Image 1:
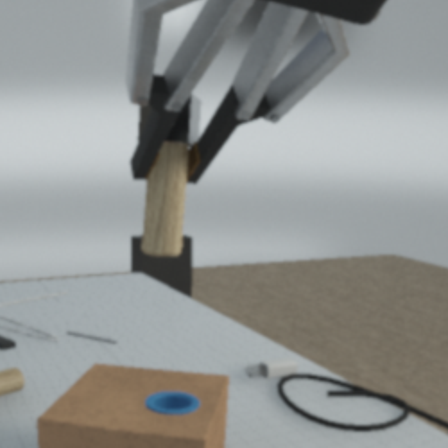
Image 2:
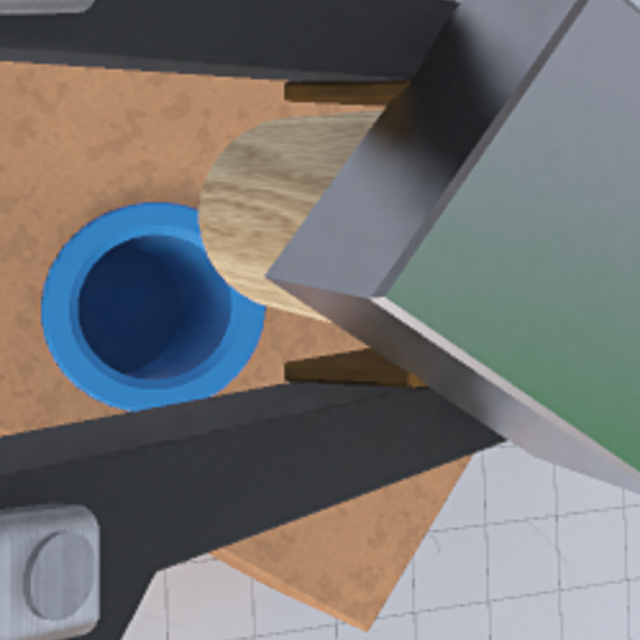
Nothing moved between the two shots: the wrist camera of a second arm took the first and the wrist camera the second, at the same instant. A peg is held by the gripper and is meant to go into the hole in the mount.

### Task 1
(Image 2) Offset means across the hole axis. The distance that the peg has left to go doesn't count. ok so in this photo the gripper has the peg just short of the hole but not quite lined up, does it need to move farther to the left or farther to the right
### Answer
farther to the right
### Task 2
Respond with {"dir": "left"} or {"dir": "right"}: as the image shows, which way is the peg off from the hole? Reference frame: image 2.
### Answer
{"dir": "left"}
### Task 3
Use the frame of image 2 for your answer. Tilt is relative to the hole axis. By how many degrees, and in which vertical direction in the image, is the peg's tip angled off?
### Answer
5° up
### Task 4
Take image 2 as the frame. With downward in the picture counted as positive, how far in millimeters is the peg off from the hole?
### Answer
-9 mm
